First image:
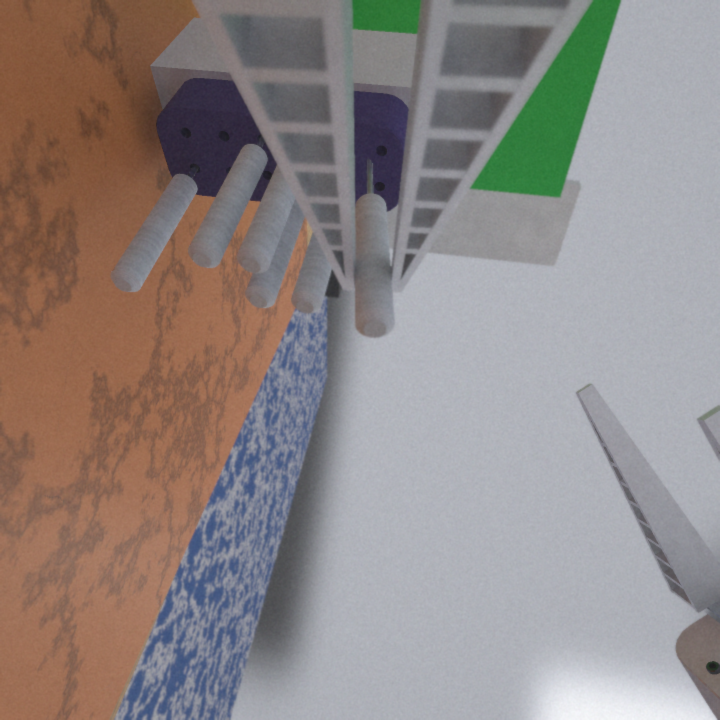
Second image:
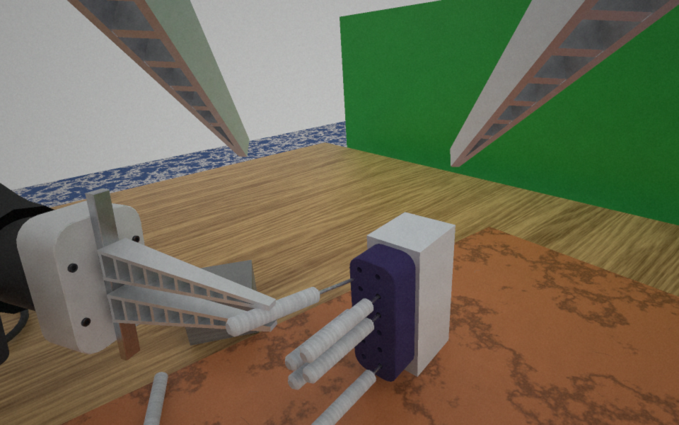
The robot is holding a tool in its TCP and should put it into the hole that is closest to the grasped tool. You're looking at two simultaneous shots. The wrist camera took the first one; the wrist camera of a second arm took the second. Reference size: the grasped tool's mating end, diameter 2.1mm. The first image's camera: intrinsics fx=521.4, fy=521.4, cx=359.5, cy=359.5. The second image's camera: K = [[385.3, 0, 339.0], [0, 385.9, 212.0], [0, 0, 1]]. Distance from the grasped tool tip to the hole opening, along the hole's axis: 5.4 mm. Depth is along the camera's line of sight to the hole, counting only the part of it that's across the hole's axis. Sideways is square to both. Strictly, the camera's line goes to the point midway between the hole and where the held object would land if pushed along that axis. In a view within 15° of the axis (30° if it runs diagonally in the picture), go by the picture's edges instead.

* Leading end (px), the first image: (368, 158)
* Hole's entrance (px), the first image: (381, 150)
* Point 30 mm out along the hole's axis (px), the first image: (369, 202)
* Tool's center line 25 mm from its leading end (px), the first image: (370, 196)
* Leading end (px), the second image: (354, 278)
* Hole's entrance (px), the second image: (359, 269)
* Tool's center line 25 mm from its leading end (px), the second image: (323, 290)
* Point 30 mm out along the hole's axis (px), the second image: (326, 292)
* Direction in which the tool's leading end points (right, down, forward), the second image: [0.73, -0.17, 0.66]
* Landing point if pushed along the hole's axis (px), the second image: (359, 274)
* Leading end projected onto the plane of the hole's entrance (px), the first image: (371, 150)
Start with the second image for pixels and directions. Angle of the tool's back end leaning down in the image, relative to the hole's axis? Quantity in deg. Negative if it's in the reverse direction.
-10
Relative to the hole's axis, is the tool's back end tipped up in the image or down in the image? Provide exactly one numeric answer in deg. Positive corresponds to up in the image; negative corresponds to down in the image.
10
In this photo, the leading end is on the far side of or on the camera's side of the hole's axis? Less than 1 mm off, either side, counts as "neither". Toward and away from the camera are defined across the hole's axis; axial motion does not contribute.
Far side
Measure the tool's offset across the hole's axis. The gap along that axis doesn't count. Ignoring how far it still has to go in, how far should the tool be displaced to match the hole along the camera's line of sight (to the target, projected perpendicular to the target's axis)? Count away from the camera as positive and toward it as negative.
-2.5 mm
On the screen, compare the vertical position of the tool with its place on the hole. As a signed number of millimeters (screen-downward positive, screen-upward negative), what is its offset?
+2.7 mm
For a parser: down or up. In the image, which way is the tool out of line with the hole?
down
